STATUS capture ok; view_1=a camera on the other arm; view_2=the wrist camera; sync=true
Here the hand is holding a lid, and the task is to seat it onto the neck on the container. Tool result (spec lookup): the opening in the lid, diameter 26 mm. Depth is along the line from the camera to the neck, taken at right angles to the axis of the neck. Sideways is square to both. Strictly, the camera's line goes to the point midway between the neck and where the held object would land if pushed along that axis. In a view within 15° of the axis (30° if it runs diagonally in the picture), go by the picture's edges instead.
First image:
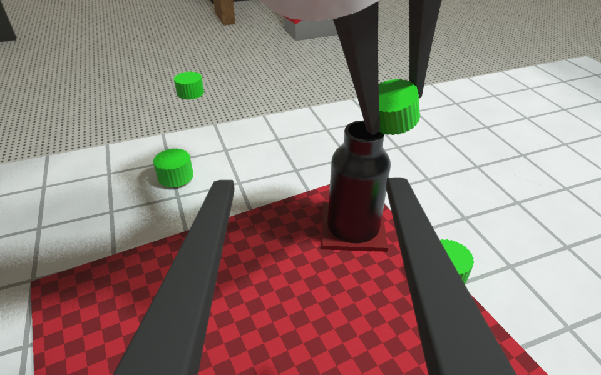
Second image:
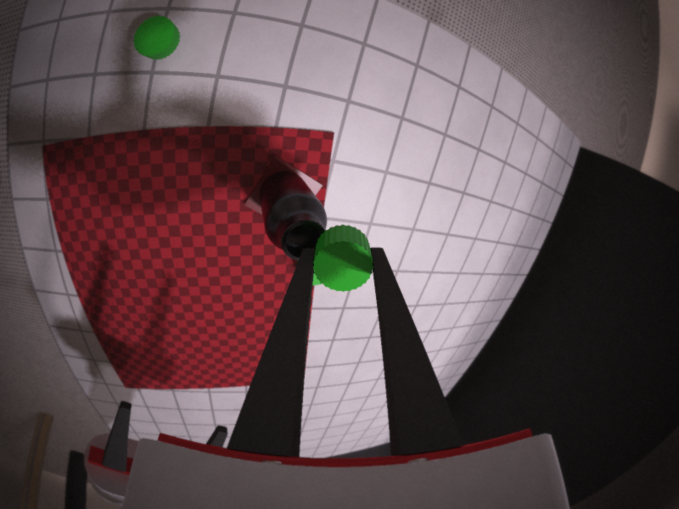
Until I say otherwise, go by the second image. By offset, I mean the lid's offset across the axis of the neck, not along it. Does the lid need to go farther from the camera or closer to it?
Closer to the camera, by 13.4 mm.
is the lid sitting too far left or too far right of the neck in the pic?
too far right
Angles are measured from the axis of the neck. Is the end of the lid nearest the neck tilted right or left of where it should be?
right
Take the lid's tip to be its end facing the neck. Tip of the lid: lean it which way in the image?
Left
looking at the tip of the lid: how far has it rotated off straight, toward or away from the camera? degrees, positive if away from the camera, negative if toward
+9°
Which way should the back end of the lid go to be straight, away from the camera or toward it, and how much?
Away from the camera, 9 degrees.
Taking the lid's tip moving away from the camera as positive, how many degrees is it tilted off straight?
9°
